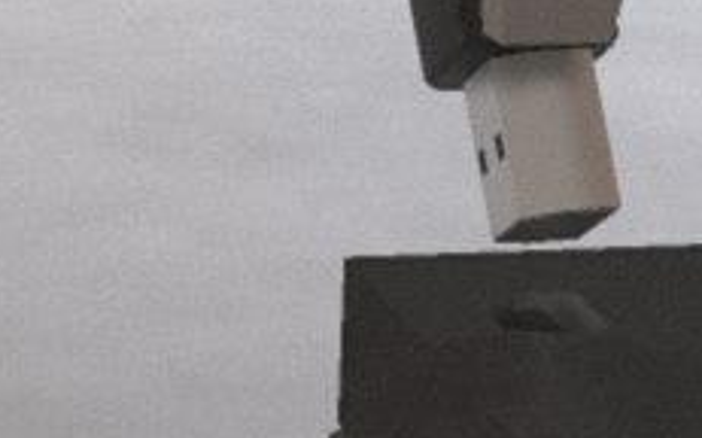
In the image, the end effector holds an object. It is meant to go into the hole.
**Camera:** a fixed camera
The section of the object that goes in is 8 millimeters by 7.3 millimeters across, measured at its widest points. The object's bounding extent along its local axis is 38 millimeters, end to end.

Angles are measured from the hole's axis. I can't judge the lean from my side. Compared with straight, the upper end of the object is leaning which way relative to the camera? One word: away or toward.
away
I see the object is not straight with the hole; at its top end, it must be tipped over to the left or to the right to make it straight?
It must be tipped to the right.
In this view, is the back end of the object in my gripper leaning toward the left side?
Yes
